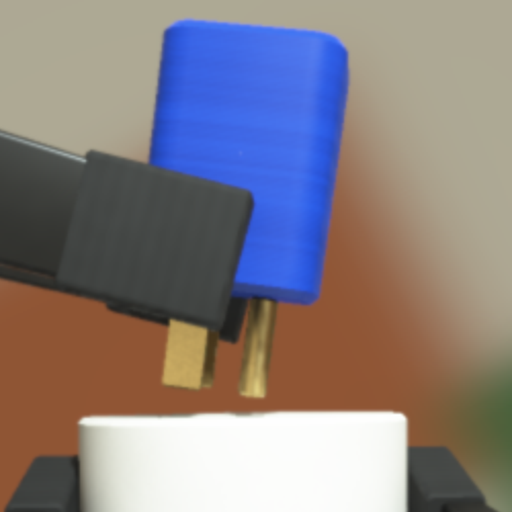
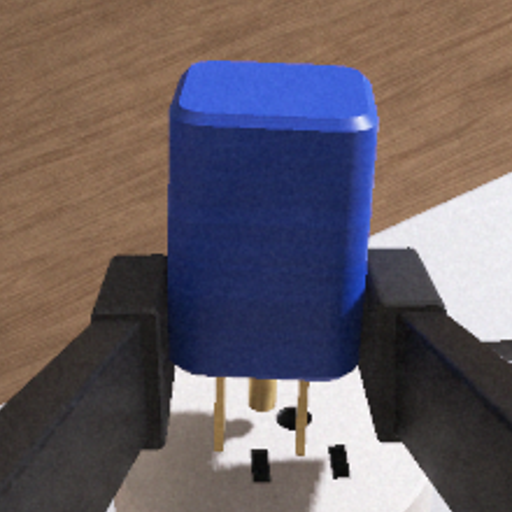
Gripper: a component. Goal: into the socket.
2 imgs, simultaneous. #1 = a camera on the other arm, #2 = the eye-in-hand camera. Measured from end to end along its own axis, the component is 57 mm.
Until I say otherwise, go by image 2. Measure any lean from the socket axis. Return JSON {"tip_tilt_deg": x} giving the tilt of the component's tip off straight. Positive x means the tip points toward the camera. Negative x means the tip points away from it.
{"tip_tilt_deg": 9}
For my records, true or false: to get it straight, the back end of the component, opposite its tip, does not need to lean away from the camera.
True
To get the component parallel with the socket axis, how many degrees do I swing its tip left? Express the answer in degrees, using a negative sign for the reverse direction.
-3
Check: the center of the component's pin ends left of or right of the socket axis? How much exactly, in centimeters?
0.59 cm left
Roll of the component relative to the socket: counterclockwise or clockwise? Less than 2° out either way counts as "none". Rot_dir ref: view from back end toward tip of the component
Clockwise
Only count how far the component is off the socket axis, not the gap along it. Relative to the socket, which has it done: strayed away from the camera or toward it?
toward
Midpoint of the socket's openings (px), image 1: x=218, y=416
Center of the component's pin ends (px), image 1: x=217, y=391
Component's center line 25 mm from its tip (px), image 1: x=236, y=244
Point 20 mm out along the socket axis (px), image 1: x=216, y=294
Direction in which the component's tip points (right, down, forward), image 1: [-0.13, 0.99, 0.11]
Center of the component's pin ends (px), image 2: x=260, y=425
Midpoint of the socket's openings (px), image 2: x=296, y=441
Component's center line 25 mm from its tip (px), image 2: x=266, y=288
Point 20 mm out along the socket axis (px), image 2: x=297, y=345
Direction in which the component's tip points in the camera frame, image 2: [-0.03, 0.91, 0.41]
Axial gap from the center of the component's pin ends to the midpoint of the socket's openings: 0.42 cm
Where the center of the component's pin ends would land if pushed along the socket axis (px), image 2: x=261, y=445
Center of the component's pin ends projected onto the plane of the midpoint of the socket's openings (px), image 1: x=217, y=415
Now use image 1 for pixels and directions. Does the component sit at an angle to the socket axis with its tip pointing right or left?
Left
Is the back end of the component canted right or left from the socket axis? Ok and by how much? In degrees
8° right
